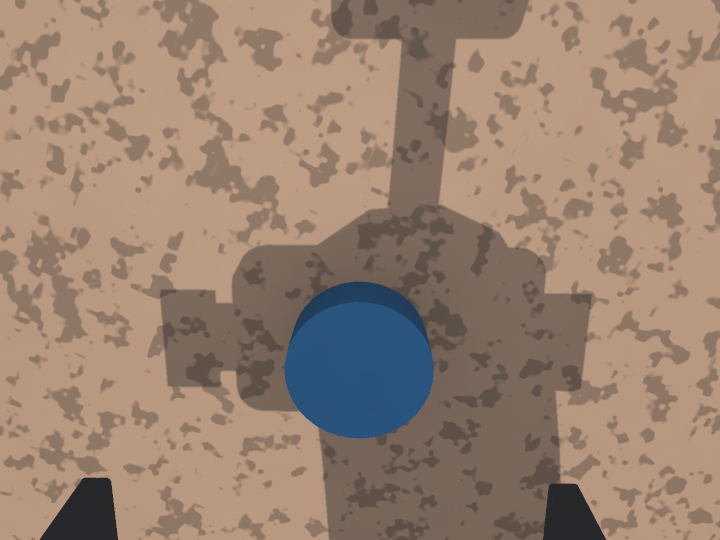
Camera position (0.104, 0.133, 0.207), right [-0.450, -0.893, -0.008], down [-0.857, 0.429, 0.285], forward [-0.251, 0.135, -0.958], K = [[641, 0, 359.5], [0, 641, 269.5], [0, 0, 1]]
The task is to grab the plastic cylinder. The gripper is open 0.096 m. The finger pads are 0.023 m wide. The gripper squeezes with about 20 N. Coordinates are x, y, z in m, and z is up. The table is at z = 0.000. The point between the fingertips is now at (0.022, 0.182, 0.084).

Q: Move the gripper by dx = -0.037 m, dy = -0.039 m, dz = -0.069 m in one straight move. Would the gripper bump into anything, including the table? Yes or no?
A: Yes
